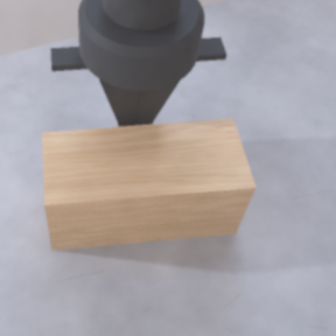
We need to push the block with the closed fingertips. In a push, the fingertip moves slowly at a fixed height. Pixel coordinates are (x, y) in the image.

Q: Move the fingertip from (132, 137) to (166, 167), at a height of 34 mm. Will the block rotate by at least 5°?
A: Yes.
